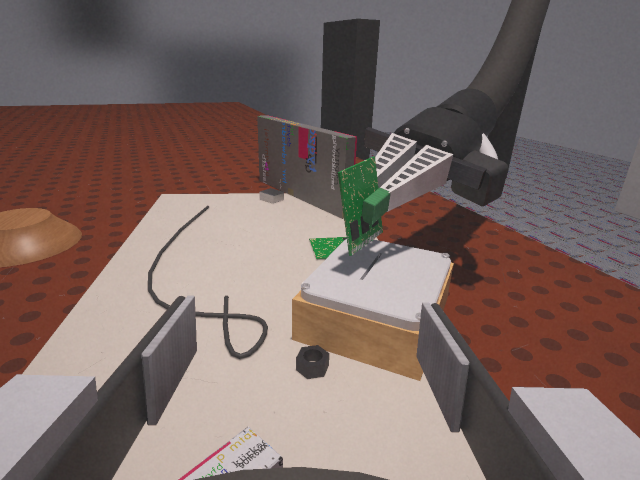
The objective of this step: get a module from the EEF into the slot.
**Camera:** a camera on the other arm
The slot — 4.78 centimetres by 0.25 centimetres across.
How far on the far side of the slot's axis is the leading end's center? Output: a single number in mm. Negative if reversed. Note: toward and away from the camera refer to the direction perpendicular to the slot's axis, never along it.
0

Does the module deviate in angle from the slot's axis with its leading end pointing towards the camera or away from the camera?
Towards

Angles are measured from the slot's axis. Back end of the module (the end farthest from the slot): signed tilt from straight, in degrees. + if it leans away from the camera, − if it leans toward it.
2°

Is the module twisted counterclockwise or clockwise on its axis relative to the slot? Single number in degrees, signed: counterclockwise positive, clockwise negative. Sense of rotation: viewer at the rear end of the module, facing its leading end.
-12

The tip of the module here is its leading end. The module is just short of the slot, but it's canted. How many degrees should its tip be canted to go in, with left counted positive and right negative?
+11°

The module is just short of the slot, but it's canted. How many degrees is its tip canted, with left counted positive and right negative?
-11°

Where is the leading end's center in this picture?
(366, 243)

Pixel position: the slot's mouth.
(371, 265)

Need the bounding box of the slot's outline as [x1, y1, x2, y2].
[359, 252, 382, 280]

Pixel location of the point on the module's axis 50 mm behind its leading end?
(359, 177)

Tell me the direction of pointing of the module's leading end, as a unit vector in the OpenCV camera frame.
[0.15, 0.93, 0.35]

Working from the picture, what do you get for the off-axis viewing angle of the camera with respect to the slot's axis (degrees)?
62°

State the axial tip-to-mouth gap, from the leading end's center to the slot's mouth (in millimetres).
18 mm

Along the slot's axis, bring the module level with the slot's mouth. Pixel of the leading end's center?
(365, 264)
